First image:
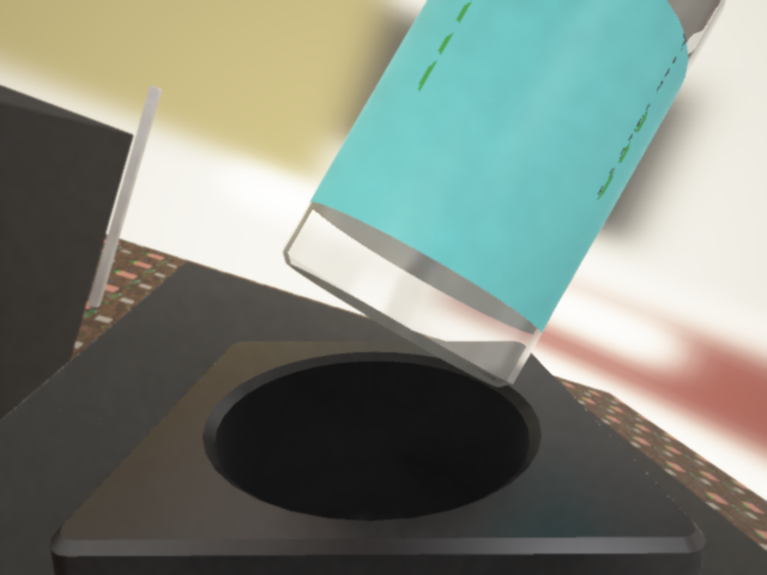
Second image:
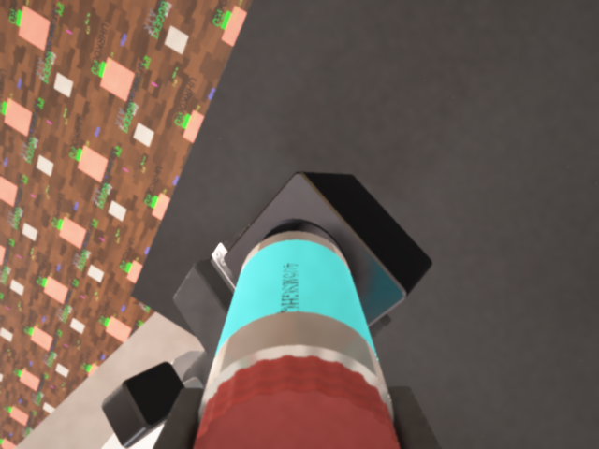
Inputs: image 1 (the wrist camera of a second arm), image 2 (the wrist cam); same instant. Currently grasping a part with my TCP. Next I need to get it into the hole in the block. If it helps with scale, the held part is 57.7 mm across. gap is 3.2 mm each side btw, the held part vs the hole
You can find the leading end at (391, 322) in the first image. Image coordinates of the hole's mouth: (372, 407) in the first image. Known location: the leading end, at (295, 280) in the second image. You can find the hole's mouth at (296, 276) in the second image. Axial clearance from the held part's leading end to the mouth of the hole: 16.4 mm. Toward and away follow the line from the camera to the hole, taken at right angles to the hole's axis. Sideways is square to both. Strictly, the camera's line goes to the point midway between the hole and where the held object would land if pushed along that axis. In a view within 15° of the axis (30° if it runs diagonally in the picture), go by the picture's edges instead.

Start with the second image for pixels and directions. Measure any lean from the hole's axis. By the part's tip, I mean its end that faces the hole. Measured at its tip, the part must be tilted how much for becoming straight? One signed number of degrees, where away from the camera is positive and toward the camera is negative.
-21°

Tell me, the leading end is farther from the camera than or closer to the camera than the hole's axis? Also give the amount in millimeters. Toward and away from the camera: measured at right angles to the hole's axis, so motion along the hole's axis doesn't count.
closer, 9.0 mm

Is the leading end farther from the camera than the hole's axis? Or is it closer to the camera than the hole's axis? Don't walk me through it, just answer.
closer

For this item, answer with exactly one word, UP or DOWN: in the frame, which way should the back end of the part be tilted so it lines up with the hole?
UP

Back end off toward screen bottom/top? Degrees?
Toward screen bottom, 26°
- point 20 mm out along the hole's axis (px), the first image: (372, 317)
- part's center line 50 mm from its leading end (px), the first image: (500, 131)
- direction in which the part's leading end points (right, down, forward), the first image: [-0.50, 0.87, -0.02]
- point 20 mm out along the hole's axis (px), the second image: (278, 285)
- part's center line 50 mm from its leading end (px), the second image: (295, 342)
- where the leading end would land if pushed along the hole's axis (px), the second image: (309, 273)
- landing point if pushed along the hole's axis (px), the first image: (390, 390)
